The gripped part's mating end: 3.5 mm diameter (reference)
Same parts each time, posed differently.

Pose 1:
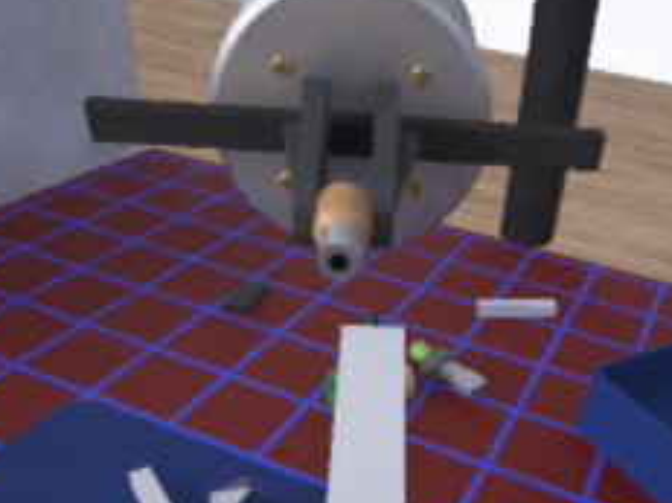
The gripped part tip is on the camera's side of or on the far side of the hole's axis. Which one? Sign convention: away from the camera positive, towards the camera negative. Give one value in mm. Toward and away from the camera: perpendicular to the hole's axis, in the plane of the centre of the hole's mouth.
-1.3
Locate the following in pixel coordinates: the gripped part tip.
[373, 319]

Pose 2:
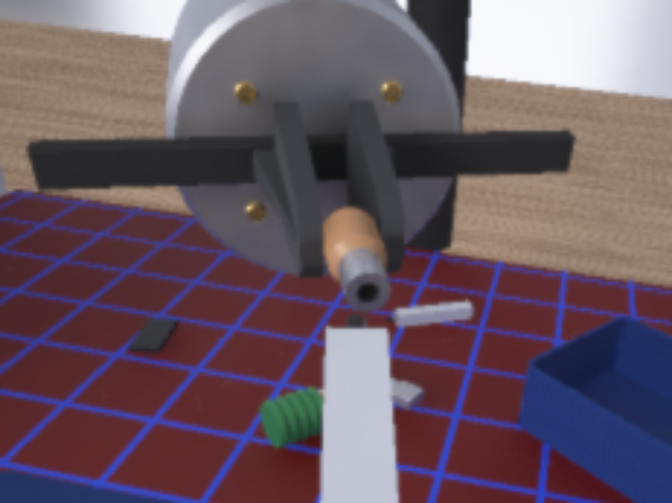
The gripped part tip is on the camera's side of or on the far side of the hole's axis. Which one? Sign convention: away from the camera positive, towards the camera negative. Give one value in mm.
-0.8
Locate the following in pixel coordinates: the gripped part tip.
[355, 321]

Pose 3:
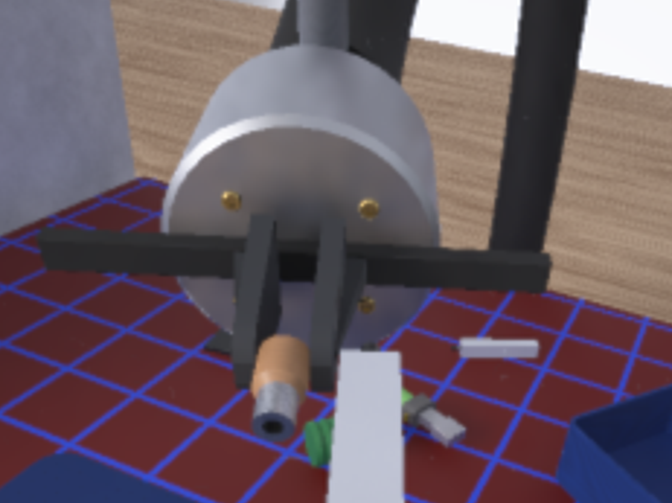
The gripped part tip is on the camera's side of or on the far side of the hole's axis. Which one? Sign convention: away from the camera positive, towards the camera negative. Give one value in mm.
-22.9
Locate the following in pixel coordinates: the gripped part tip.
[370, 349]
